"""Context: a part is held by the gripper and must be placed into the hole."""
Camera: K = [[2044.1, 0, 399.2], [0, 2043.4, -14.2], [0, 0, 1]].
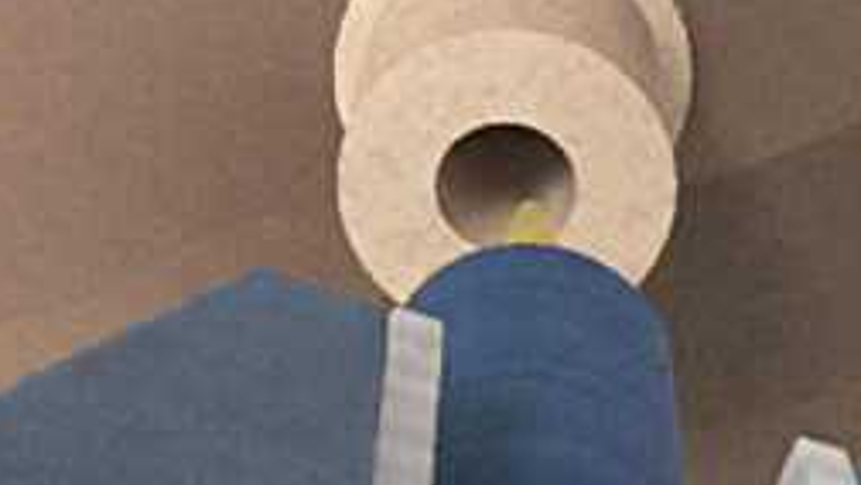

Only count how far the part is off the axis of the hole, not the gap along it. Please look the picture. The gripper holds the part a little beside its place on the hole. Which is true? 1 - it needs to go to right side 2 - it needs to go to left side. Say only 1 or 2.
2
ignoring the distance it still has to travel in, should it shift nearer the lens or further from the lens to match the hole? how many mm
further from the lens, 1.7 mm
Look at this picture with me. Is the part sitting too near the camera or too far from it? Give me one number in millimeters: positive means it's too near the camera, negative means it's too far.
+1.7 mm
